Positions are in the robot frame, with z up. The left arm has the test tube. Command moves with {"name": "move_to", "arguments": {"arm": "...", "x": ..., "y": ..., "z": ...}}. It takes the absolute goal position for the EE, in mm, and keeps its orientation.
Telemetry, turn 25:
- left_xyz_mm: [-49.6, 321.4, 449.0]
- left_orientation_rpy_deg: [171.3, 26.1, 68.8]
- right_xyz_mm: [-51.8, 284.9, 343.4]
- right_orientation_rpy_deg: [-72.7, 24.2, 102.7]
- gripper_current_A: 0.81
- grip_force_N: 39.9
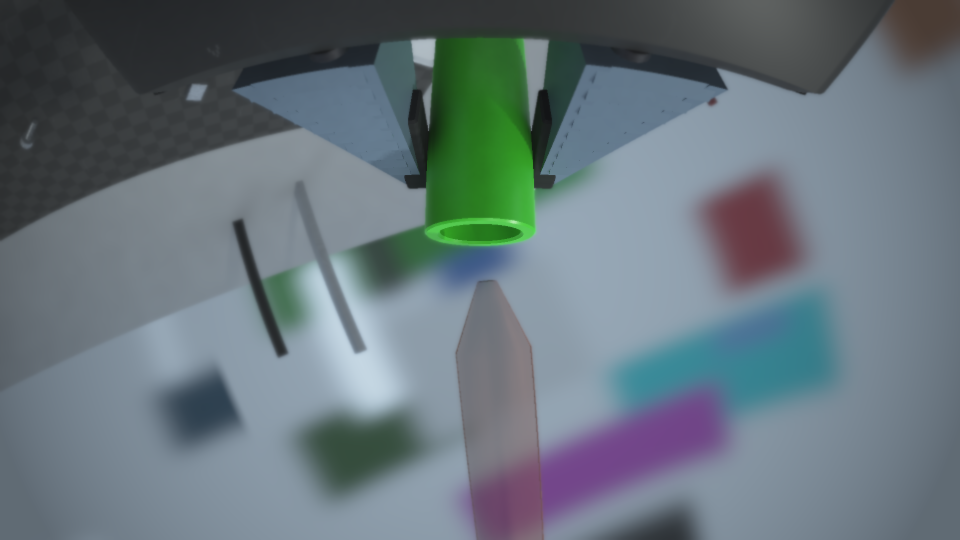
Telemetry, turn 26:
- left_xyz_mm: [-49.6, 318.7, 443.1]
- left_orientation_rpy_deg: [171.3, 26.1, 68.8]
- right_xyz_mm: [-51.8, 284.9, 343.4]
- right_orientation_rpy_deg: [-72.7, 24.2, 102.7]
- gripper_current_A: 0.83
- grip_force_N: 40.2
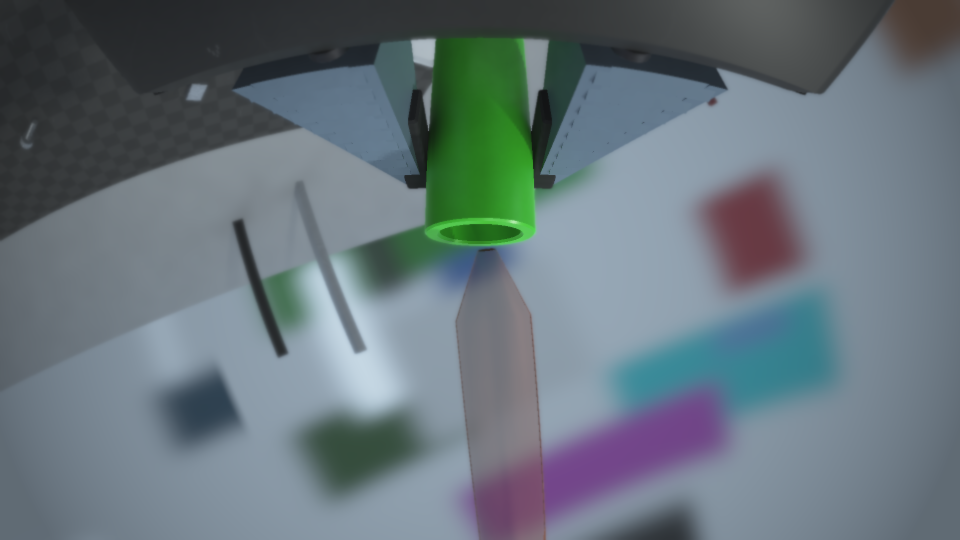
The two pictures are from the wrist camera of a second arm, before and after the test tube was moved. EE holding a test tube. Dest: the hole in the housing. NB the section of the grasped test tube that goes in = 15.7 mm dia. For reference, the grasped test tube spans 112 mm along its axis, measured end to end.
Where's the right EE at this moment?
[-51.8, 284.9, 343.4]
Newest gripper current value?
0.83 A
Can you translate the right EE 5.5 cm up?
{"name": "move_to", "arguments": {"arm": "right", "x": -51.8, "y": 284.9, "z": 398.4}}
